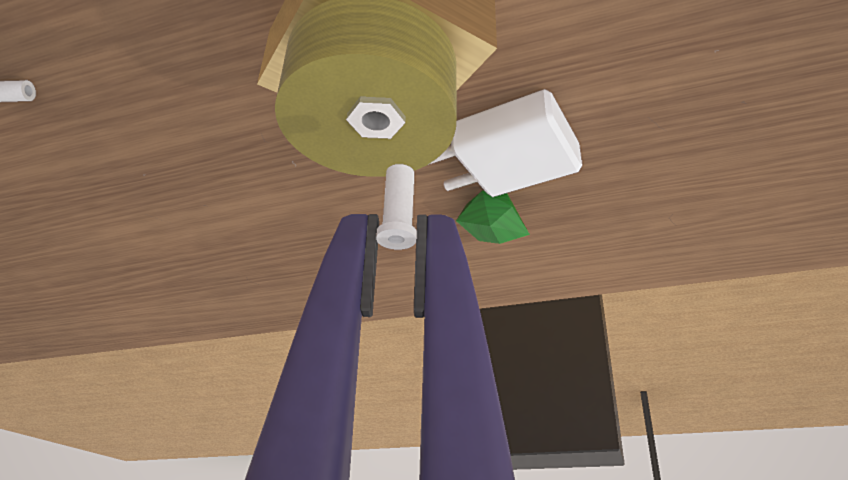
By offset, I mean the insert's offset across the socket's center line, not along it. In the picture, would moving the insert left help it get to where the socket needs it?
Yes
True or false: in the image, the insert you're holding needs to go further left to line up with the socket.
True
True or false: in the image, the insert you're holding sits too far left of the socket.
False
